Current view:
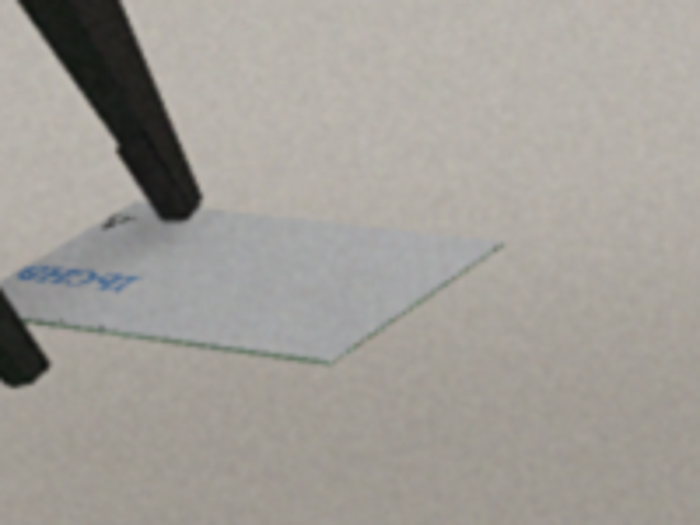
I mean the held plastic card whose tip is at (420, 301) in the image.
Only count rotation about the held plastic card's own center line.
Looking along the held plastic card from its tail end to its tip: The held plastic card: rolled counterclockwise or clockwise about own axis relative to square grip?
Counterclockwise
